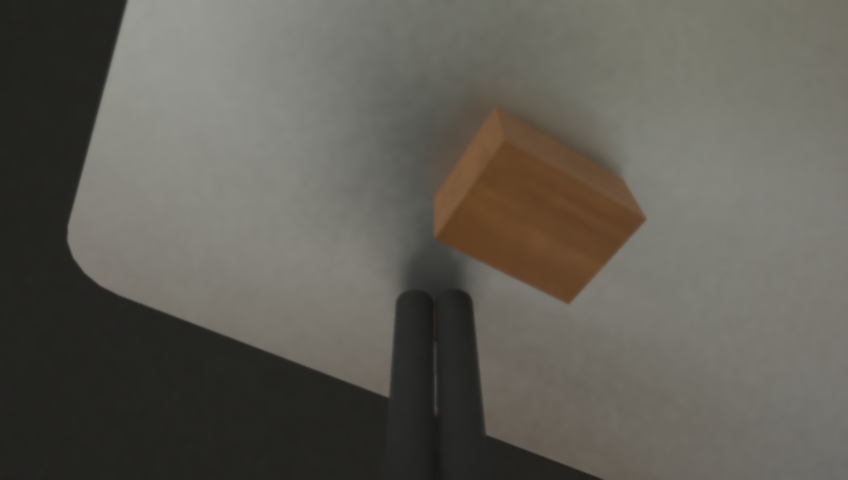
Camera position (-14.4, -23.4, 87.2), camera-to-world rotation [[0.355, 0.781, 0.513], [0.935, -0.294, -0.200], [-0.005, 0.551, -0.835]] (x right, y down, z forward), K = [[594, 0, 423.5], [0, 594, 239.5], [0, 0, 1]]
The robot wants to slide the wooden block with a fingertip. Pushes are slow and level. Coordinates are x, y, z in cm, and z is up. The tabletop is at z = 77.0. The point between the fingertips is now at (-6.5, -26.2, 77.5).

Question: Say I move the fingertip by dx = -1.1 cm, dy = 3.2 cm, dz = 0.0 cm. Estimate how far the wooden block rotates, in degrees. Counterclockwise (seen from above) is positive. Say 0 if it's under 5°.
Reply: 40

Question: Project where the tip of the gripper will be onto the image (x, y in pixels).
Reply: (567, 234)

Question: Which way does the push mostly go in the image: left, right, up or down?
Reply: right

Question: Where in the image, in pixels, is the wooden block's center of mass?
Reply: (533, 208)

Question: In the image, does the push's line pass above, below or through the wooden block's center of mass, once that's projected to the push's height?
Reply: Below it
